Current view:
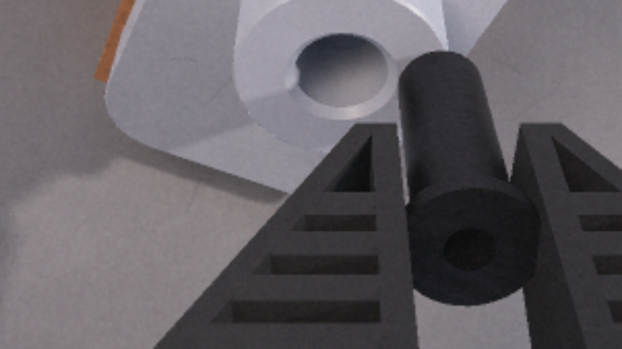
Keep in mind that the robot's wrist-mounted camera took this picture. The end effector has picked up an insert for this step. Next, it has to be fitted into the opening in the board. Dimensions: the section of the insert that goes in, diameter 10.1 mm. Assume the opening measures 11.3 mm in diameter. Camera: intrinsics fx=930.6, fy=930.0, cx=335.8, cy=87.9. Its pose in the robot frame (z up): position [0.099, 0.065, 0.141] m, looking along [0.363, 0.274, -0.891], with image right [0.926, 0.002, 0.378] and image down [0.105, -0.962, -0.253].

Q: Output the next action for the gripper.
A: Swing the insert's tail end 11° away from the camera, pivoting on its tip. Shift the insert 12 mm left and 2 mm toward the camera. Then slide it straight in.
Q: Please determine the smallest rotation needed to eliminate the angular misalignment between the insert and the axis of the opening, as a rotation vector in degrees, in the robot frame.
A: [10, 0, 4]
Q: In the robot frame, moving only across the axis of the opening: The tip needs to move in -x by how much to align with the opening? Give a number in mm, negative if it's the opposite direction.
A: +11
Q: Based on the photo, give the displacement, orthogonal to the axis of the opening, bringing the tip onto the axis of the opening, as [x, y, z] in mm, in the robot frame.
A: [-11.0, 0.4, -3.9]
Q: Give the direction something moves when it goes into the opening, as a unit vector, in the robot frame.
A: [0.21, 0.83, -0.52]
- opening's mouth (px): (341, 77)
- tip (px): (439, 88)
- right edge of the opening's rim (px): (388, 74)
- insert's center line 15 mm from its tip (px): (453, 158)
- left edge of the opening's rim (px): (294, 81)
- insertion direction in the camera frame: [0.00, -0.65, 0.76]
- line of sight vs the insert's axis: 30°
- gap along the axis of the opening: 1 mm
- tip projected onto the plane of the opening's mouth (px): (439, 82)
